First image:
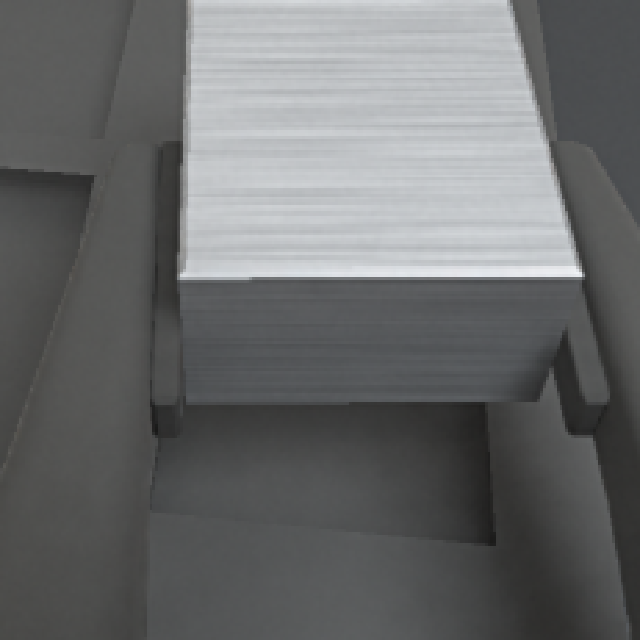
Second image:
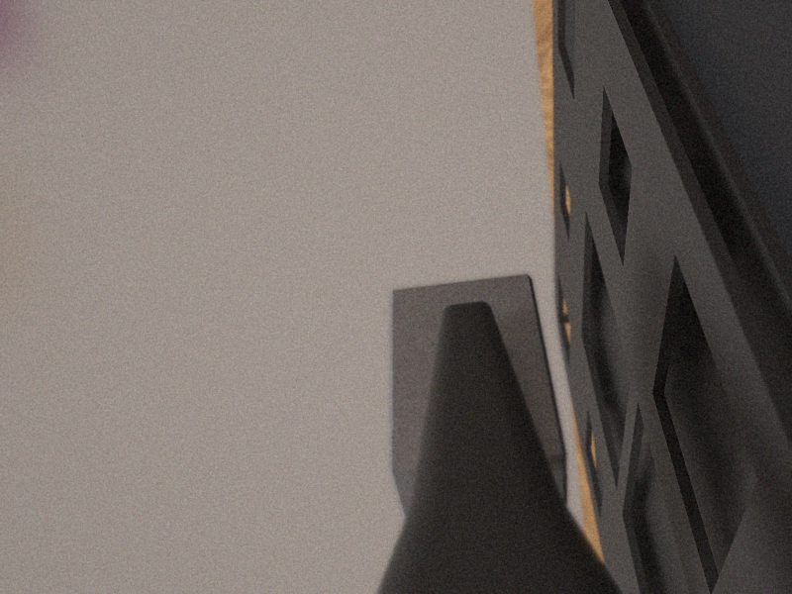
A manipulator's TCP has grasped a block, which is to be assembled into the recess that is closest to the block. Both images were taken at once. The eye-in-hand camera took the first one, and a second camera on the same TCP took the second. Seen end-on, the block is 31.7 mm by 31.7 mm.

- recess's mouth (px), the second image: (693, 426)
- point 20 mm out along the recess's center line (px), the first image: (337, 265)
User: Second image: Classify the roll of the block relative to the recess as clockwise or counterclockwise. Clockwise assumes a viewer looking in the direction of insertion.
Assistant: counterclockwise
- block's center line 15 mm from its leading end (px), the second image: (446, 438)
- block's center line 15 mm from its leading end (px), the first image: (358, 161)
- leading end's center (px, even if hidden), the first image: (347, 256)
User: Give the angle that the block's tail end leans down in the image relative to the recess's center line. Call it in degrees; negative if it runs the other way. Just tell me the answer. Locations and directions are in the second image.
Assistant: 0
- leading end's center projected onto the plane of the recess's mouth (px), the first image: (335, 358)
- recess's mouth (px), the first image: (326, 369)
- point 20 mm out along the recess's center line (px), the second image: (549, 440)
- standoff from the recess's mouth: 19.6 mm
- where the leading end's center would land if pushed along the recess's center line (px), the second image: (691, 414)
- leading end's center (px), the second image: (550, 428)
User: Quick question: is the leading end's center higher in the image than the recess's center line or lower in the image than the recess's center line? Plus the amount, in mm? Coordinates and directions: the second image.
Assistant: 1.8 mm higher
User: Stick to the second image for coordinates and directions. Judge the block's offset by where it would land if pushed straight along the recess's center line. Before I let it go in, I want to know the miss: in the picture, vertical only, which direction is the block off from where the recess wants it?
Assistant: Up
